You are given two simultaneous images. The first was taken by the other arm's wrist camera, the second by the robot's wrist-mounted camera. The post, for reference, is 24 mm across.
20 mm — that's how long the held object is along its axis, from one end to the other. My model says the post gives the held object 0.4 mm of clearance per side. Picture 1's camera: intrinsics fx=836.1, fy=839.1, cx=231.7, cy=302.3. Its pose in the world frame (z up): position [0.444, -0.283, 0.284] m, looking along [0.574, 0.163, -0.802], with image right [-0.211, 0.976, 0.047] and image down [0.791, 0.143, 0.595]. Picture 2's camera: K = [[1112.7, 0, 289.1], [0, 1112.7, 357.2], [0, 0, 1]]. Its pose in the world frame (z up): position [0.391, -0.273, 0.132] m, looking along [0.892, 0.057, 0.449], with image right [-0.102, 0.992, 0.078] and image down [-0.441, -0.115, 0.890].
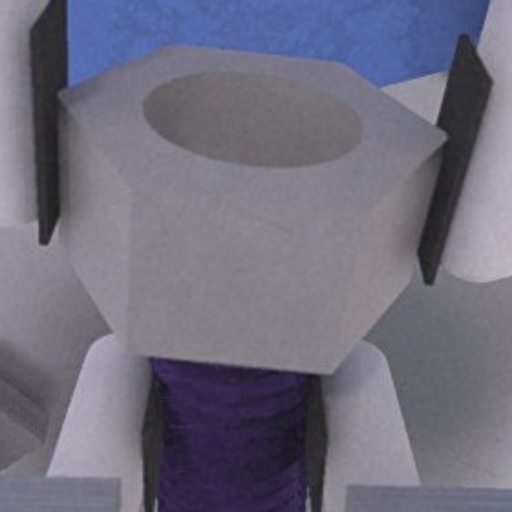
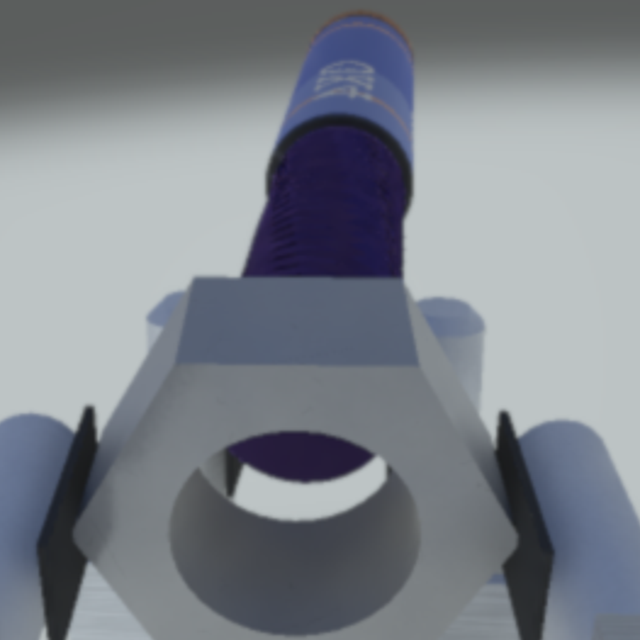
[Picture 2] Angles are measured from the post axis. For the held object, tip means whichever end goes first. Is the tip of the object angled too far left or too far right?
Too far left
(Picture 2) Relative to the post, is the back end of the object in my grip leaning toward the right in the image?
Yes
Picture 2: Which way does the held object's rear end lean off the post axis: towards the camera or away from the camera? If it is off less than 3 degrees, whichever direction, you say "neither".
neither
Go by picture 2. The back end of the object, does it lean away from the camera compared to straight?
No
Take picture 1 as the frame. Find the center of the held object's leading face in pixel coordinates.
(235, 265)
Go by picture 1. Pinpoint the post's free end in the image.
(235, 302)
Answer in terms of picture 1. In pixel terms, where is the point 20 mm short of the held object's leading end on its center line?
(253, 117)
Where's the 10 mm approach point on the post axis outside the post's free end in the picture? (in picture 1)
(236, 237)
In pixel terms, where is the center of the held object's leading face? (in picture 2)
(296, 431)
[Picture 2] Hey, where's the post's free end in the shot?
(301, 406)
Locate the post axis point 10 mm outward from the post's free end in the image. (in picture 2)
(293, 452)
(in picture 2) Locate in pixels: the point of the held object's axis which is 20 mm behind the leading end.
(295, 536)
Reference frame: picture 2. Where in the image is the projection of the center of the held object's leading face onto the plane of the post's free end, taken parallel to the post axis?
(300, 406)
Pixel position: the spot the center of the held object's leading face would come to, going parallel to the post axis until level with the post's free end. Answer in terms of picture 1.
(234, 301)
